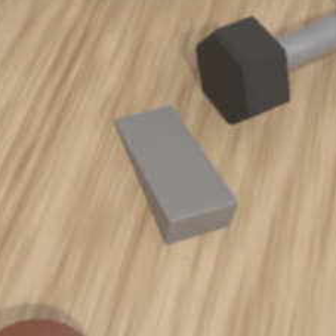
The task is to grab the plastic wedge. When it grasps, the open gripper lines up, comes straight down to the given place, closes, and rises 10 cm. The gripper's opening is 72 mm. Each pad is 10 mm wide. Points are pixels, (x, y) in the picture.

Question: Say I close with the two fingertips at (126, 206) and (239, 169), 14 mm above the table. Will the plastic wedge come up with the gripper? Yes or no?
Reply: Yes
